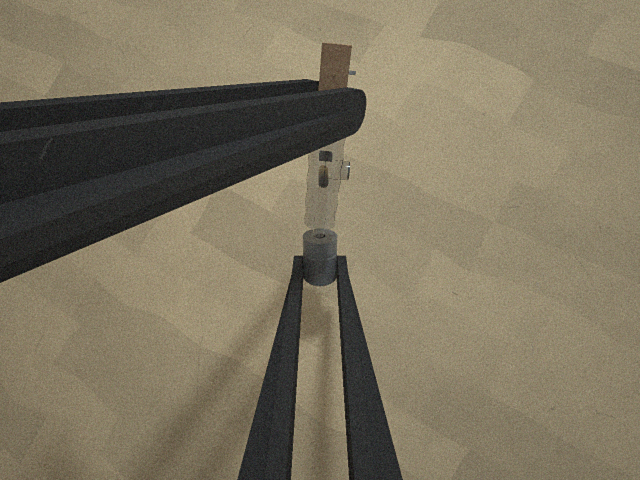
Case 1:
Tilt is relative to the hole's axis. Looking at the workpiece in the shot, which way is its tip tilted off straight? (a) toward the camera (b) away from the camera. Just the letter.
b
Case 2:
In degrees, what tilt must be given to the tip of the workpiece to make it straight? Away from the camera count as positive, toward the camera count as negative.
-6°
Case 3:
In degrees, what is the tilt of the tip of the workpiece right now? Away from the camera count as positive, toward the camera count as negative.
+6°
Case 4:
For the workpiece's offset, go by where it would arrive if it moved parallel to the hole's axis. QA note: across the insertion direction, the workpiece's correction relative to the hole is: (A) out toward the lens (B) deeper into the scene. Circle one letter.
B
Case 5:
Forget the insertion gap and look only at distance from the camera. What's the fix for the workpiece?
Move it away from the camera.
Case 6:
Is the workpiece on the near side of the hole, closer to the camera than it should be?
Yes
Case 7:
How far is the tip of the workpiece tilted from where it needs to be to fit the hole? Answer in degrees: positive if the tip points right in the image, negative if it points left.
-5°
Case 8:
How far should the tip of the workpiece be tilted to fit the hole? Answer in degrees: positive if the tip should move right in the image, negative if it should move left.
+5°
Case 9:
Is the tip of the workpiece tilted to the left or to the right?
The tip is tilted to the left.
